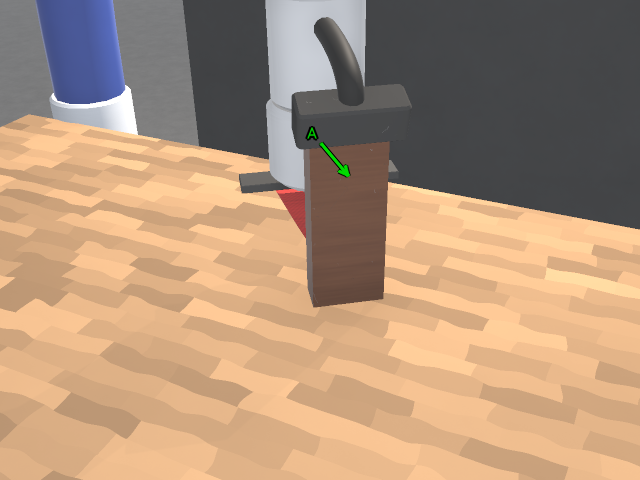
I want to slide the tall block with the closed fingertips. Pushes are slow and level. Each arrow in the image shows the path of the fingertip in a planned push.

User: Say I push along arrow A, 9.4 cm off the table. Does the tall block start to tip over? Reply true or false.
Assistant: true
